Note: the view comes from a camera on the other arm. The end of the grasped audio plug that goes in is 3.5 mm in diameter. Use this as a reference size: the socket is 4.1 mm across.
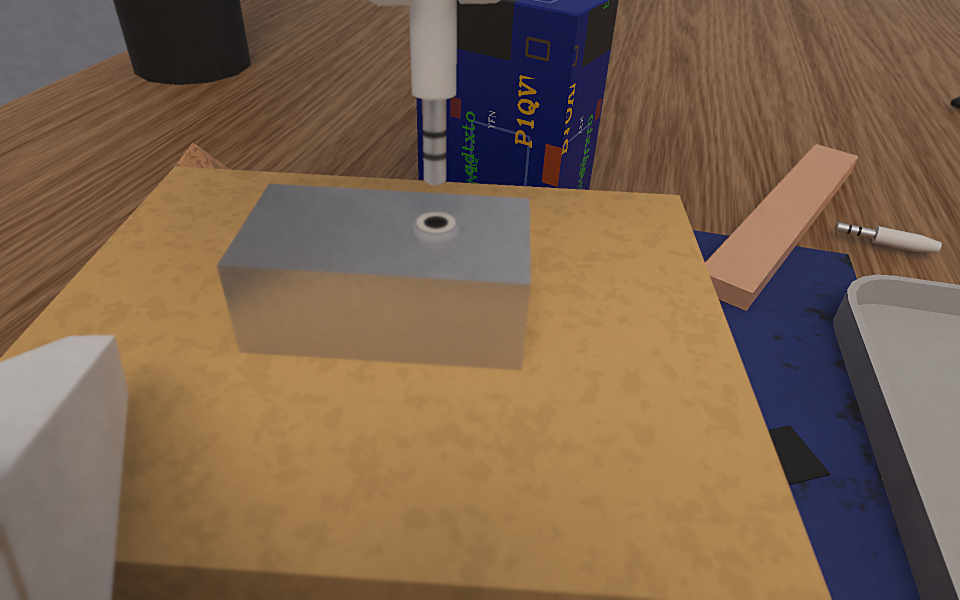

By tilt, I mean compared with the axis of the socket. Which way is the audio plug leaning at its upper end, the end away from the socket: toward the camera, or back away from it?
Back away from it

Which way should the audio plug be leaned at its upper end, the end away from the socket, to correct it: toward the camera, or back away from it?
Toward the camera
